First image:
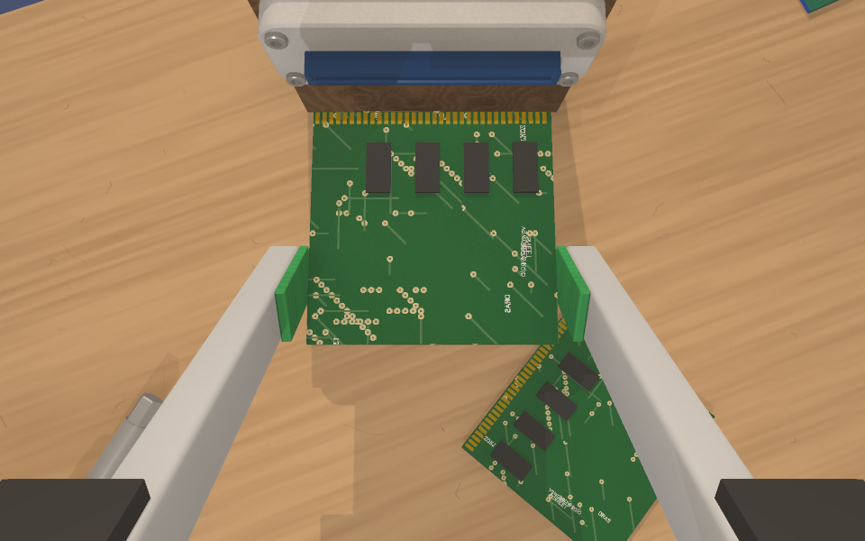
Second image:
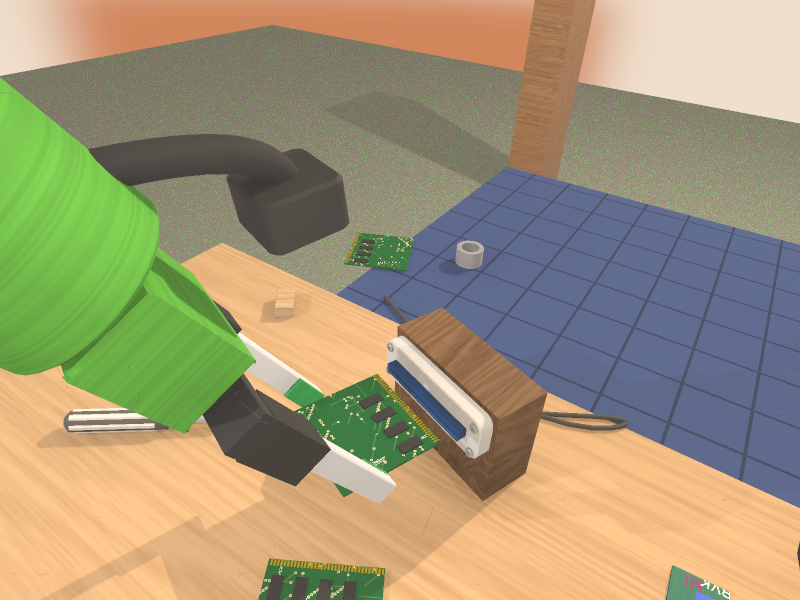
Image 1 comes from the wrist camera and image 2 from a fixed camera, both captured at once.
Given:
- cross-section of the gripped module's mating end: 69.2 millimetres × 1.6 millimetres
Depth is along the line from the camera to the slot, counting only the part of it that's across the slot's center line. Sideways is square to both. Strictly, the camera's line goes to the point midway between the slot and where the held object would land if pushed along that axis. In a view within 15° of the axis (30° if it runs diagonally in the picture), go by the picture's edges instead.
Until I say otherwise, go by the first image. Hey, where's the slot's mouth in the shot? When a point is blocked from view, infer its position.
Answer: (432, 79)

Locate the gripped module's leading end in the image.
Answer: (432, 111)

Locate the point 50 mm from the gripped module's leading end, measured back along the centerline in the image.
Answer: (432, 281)

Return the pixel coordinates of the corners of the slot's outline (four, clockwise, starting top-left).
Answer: (314, 77), (551, 77), (549, 81), (316, 81)

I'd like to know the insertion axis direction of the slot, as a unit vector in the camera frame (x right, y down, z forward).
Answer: [0.00, -0.99, 0.14]

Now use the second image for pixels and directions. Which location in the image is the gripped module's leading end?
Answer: (407, 406)

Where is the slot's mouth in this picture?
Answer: (420, 399)

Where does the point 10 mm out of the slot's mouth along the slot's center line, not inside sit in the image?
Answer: (407, 406)

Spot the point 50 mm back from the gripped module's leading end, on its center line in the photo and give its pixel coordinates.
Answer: (339, 440)

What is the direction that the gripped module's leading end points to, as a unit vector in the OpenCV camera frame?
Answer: [0.82, -0.31, 0.49]

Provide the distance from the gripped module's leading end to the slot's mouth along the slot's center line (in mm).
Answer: 10 mm

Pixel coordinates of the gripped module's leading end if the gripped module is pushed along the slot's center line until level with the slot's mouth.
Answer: (420, 399)

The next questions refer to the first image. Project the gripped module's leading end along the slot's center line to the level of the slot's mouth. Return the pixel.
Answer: (432, 79)
